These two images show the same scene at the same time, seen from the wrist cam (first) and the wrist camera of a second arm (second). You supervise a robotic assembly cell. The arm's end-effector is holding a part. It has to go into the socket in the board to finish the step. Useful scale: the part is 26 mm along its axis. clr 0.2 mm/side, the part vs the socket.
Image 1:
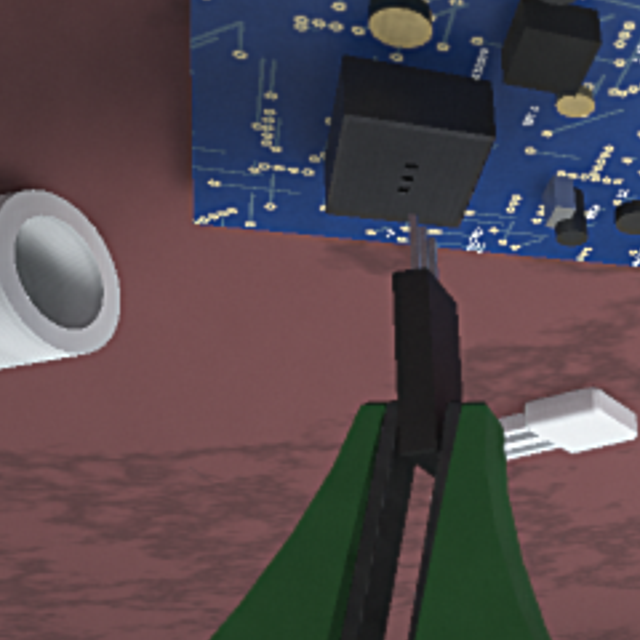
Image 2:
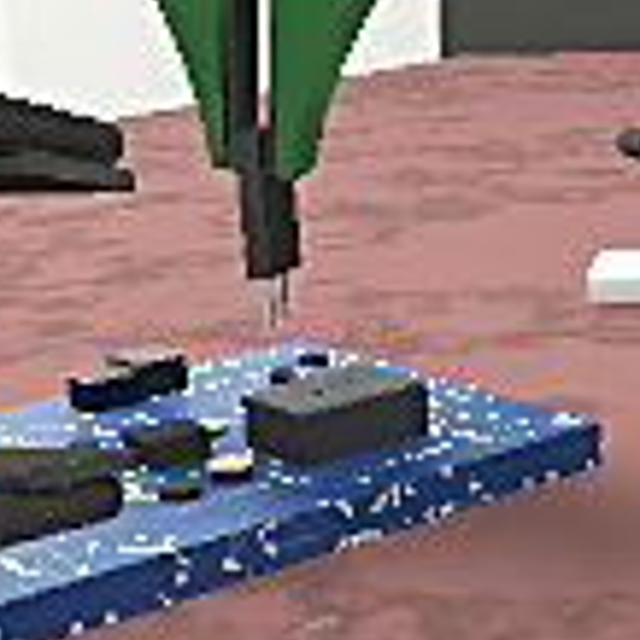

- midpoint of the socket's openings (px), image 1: (407, 179)
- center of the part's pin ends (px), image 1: (422, 228)
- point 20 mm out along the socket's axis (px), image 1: (415, 339)
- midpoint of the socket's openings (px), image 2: (333, 386)
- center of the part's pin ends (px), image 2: (279, 323)
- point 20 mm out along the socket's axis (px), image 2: (320, 244)
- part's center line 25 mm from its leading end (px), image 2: (261, 136)
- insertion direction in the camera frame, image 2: [0.07, 0.97, 0.23]
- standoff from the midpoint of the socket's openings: 10.5 mm
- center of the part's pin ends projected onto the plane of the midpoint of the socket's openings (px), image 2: (286, 398)
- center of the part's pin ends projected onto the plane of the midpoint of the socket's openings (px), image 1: (418, 143)
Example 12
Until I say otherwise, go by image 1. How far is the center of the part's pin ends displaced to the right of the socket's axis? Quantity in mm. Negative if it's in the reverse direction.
1.3
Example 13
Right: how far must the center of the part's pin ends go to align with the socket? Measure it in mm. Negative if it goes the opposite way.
-1.3
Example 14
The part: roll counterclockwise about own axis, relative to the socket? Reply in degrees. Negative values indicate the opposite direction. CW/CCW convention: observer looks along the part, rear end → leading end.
29
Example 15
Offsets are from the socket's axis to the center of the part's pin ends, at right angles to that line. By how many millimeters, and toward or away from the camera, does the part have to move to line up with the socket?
7.4 mm away from the camera.
